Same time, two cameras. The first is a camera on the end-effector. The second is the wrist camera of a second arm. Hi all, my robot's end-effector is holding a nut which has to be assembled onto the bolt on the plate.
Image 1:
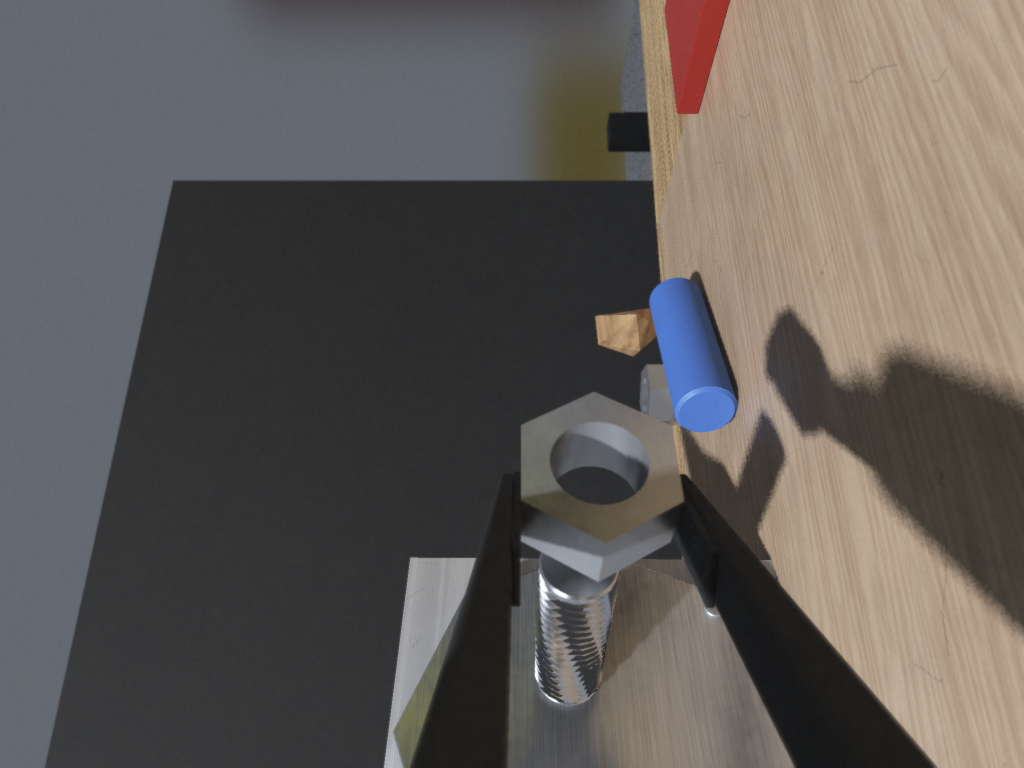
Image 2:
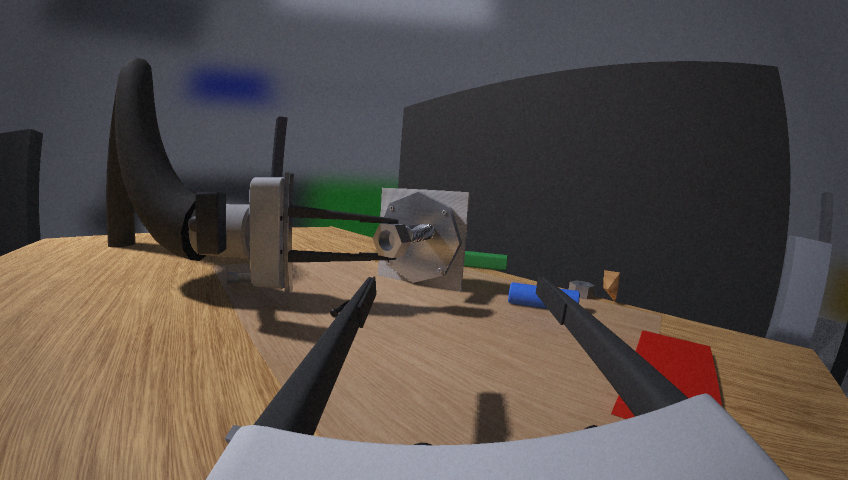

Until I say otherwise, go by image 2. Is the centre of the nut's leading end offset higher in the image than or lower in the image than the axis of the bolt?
Lower

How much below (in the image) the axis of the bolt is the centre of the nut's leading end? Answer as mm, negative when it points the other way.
3

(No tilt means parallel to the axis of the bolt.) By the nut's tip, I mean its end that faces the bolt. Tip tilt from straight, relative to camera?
6° toward the camera.

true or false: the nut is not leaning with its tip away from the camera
true

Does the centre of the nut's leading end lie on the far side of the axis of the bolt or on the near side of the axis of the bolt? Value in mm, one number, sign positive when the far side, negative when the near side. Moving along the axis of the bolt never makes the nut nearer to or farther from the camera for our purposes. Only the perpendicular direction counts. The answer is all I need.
-2

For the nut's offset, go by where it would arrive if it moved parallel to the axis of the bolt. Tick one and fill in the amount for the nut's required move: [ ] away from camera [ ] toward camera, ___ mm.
Away from camera, 2 mm

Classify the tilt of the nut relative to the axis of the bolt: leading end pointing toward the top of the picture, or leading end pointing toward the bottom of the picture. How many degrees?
Down, 1 degree

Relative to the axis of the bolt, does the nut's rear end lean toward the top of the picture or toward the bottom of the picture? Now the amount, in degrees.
Up, 1 degree
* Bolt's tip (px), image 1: (579, 563)
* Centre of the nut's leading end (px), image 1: (593, 504)
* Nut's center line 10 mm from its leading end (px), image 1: (596, 480)
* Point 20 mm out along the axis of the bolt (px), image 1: (584, 513)
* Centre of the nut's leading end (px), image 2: (396, 239)
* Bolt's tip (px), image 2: (404, 235)
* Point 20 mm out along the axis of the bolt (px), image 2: (394, 236)
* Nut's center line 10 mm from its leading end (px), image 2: (390, 240)
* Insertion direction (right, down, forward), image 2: [0.43, -0.10, 0.90]
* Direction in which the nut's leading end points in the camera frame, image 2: [0.52, -0.09, 0.85]
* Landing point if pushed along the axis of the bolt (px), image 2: (406, 237)
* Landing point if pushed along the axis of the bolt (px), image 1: (587, 554)
